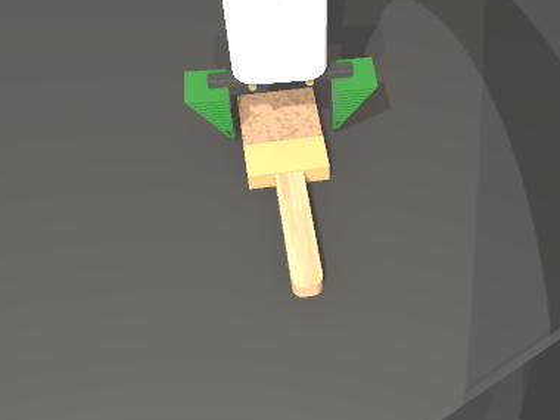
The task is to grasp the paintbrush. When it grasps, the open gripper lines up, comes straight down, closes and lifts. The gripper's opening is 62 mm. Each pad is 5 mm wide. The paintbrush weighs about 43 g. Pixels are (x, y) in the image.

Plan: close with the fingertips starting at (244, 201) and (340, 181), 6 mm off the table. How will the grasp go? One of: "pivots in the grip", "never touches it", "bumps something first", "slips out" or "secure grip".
secure grip
